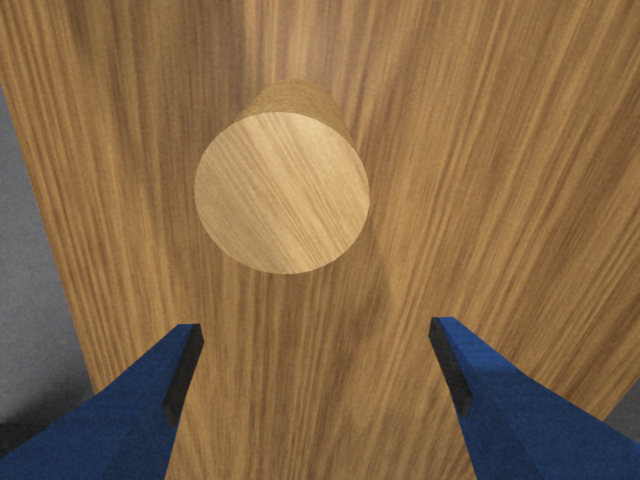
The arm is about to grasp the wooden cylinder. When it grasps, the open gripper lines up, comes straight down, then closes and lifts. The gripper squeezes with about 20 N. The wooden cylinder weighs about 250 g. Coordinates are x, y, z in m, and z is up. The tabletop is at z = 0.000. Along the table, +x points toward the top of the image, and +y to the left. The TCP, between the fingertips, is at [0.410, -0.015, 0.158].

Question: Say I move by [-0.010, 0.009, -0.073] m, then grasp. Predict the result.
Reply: It slips out as the fingers close.
